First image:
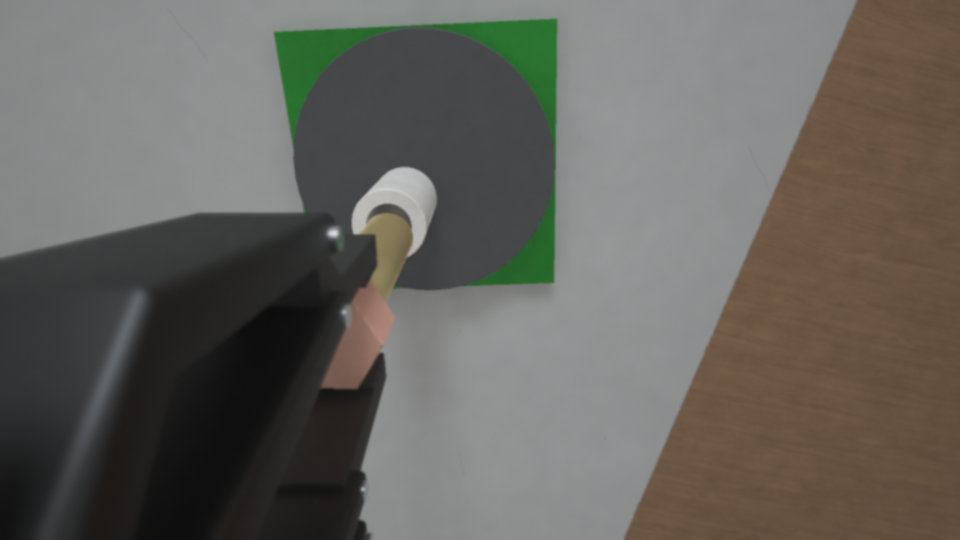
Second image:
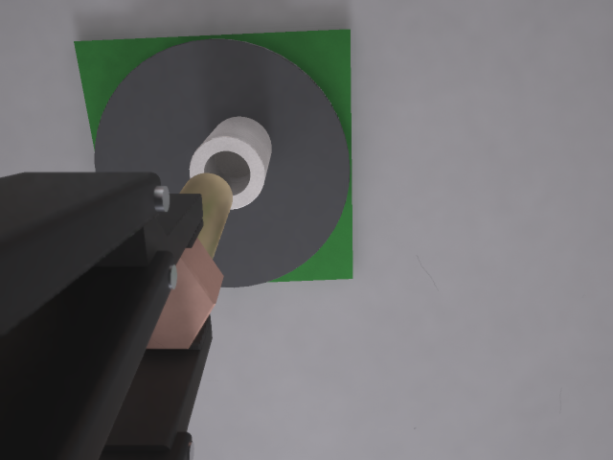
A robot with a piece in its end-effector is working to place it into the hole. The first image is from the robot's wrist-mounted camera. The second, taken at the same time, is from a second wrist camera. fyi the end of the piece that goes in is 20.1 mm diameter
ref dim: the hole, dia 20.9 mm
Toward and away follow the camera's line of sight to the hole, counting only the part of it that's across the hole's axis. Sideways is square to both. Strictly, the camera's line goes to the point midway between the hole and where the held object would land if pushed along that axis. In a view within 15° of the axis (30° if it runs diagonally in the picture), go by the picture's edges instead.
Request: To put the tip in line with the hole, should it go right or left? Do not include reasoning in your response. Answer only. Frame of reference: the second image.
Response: Right
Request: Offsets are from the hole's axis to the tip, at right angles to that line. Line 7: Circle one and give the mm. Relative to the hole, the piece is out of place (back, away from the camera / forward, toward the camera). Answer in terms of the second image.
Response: Back, away from the camera, 5 mm
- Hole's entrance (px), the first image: (388,225)
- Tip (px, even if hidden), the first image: (389,235)
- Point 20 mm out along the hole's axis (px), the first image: (380,239)
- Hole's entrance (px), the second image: (227,173)
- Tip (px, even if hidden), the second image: (208,195)
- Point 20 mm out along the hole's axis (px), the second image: (220,186)
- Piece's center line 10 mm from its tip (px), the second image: (204,203)
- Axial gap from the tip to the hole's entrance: 24 mm
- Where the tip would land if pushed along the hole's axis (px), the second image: (217,179)
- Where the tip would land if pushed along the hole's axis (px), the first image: (398,220)
